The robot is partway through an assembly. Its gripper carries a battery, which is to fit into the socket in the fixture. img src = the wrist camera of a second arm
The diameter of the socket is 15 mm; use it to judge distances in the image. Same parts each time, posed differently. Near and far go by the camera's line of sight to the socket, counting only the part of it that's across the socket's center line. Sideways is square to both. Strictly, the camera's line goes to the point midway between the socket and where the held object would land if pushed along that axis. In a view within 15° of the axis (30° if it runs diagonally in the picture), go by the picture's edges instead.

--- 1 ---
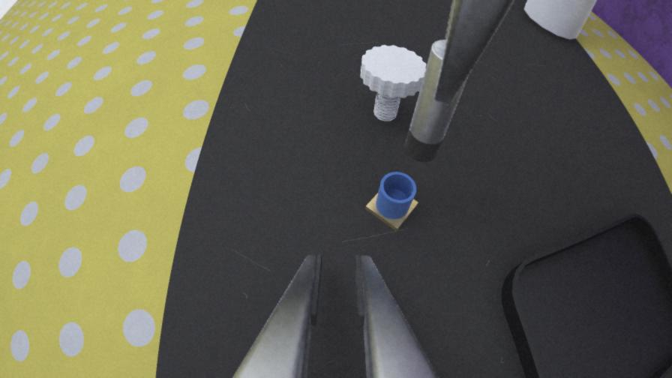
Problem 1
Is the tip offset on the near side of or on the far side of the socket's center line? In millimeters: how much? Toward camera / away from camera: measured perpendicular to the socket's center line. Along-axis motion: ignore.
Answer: 1.9 mm to the far side
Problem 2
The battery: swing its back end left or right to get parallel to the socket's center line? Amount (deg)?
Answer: 0.1° left
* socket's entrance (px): [398, 186]
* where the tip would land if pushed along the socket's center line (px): [407, 186]

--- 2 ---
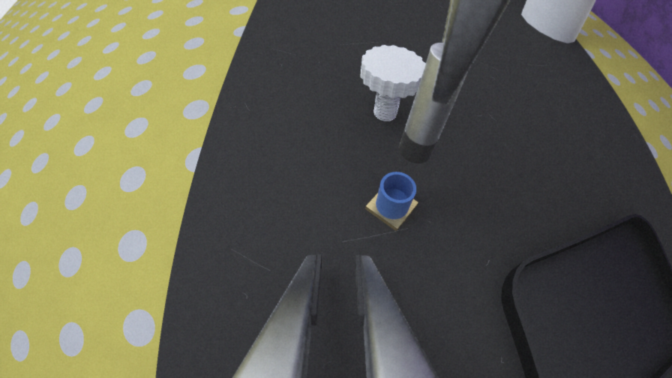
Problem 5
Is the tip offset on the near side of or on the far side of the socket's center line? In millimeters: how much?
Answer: 1.8 mm to the far side
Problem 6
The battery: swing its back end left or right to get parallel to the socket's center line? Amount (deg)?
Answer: 2.3° left
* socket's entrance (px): [398, 186]
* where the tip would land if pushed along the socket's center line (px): [402, 185]

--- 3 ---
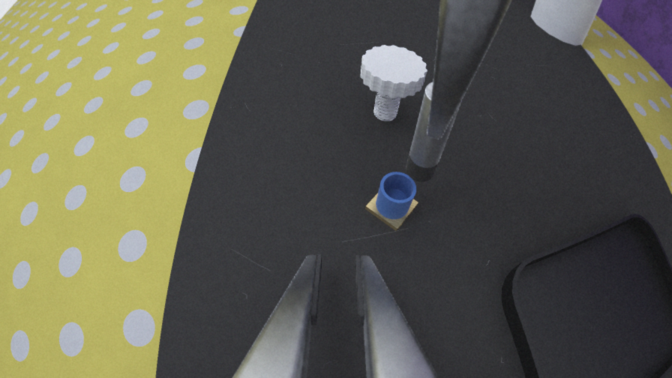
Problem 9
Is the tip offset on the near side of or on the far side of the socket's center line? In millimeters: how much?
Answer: 8.5 mm to the far side
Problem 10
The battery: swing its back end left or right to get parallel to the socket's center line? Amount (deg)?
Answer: 1.8° right
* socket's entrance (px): [398, 186]
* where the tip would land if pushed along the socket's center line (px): [416, 178]

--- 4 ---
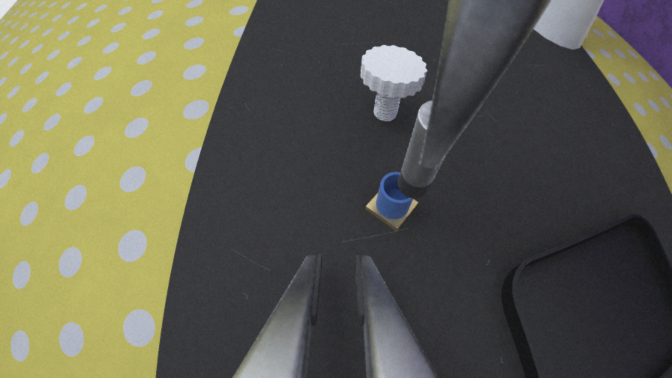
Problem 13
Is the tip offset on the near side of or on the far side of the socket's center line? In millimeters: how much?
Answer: 4.9 mm to the near side
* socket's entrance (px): [398, 186]
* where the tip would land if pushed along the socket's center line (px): [407, 199]

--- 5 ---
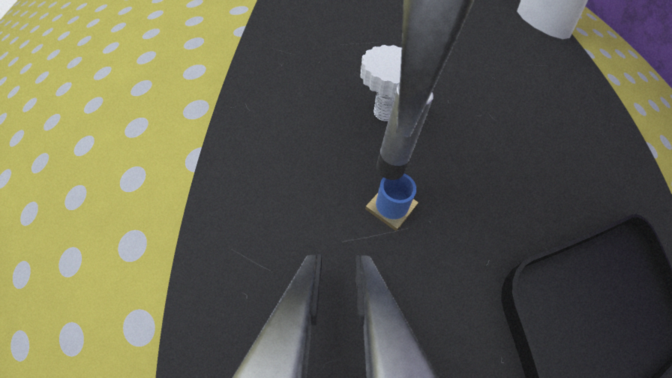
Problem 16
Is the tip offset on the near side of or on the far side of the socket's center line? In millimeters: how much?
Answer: 6.0 mm to the far side
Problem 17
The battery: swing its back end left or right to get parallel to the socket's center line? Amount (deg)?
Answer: 2.0° left
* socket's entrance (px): [398, 186]
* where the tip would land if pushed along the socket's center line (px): [389, 173]

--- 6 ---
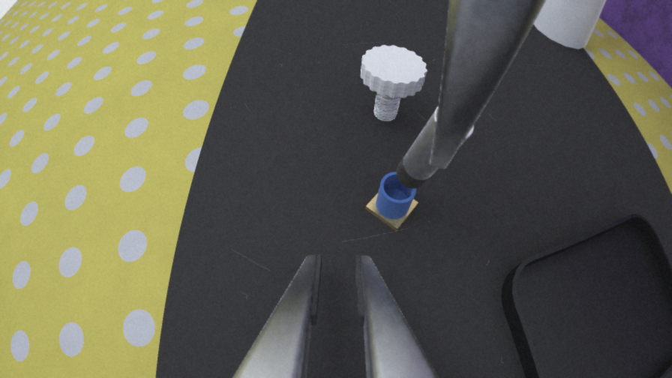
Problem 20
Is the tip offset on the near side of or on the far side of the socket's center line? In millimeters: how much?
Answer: 0.3 mm to the near side
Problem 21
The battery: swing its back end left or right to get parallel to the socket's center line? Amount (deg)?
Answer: 8.7° left
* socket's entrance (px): [398, 186]
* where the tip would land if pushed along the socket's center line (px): [405, 189]

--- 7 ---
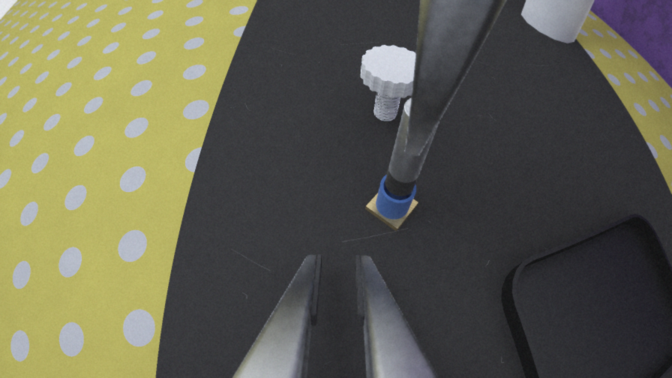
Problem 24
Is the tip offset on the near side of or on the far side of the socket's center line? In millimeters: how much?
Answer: 0.0 mm
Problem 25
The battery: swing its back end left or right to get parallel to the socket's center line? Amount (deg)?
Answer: 0.0°
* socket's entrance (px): [398, 186]
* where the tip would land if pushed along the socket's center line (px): [398, 186]

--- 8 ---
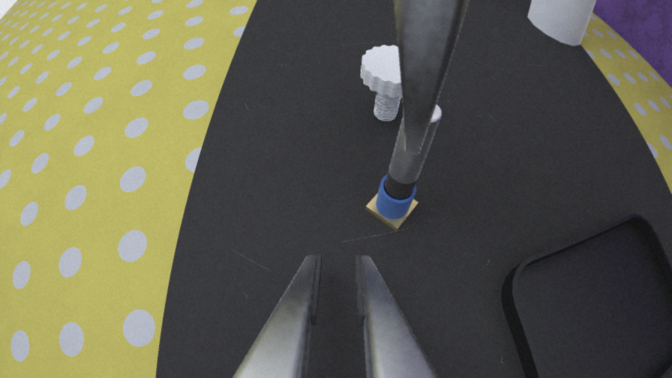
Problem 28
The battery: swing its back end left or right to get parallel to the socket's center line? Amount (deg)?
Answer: 0.0°
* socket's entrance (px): [398, 186]
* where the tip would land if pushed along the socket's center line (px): [398, 187]
